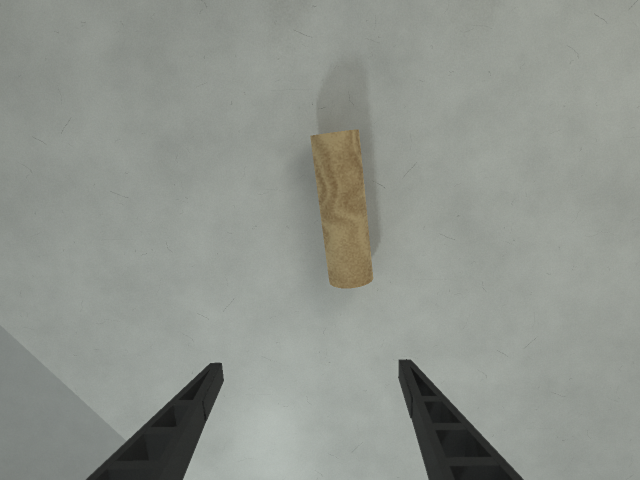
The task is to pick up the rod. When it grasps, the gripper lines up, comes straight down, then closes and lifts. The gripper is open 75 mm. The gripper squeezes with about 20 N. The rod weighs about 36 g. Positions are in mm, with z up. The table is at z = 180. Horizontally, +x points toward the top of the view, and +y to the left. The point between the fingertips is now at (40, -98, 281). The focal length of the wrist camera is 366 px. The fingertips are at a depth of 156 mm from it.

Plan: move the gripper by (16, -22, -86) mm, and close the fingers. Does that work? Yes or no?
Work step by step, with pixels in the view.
Open fingertips: (292, 269) and (409, 266)
Their height above the table: 15 mm
Way in: clear.
The fingers overlap it by 13 mm from their tips.
Width at the pads: 28 mm
Once gripped, the pads press on it about 5° from head-on.
Weight: about 36 g
Center of mass: (343, 209), 38 mm horizontally from the middle of where it's gripped
The pads can hold that.
Answer: Yes

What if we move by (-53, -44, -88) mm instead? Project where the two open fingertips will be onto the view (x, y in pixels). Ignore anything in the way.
(326, 361) and (434, 359)

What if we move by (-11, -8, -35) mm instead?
(257, 349) and (399, 346)

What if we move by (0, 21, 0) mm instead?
(173, 371) and (347, 368)

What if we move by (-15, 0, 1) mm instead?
(225, 403) and (396, 400)
